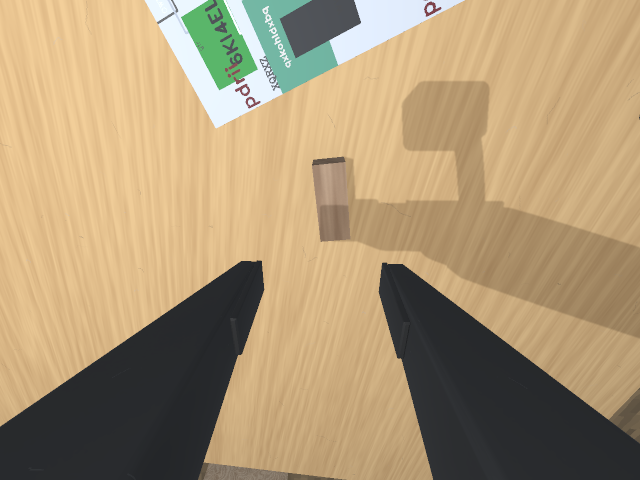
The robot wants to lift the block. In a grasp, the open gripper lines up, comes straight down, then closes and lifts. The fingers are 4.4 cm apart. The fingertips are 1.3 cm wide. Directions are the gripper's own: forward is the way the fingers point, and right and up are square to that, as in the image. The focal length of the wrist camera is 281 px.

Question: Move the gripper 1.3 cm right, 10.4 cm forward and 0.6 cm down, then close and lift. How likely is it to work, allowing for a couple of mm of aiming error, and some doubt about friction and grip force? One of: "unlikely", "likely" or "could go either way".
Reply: likely
